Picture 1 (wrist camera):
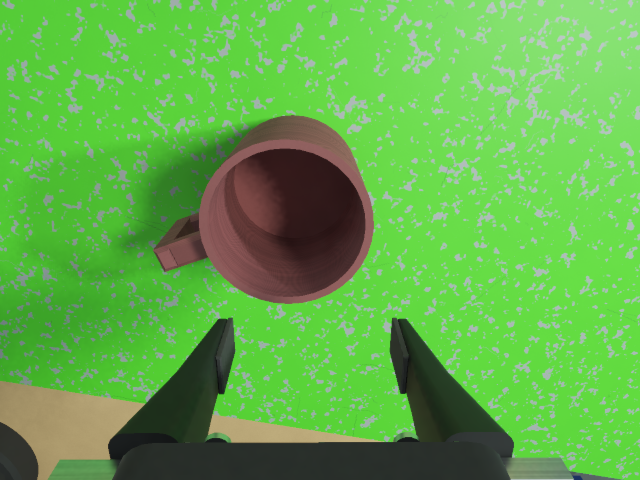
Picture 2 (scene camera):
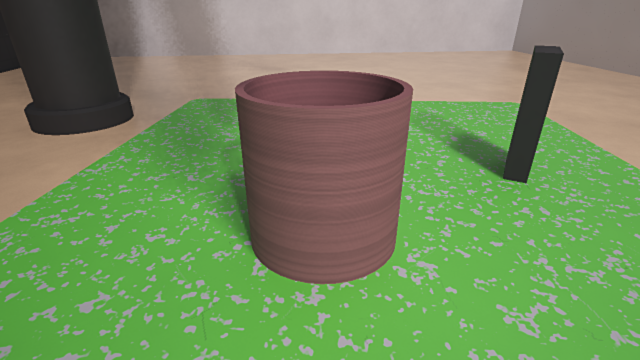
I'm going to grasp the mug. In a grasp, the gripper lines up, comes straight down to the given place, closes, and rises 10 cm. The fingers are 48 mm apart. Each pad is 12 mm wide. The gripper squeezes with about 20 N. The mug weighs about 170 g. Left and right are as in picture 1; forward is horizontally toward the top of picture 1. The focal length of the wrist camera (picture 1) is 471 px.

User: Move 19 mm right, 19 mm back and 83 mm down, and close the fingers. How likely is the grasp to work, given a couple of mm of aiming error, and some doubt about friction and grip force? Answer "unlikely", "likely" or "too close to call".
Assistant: unlikely

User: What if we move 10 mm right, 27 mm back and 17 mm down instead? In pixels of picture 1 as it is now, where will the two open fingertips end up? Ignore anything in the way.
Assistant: [275, 372] and [408, 372]

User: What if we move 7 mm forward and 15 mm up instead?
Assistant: [224, 342] and [400, 342]

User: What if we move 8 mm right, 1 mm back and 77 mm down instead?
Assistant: [277, 243] and [382, 243]

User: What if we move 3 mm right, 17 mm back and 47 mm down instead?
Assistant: [261, 306] and [377, 306]

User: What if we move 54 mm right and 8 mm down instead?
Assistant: [406, 319] and [553, 319]

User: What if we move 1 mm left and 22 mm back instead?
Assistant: [237, 393] and [385, 392]

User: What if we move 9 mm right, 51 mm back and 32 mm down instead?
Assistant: [277, 396] and [394, 396]
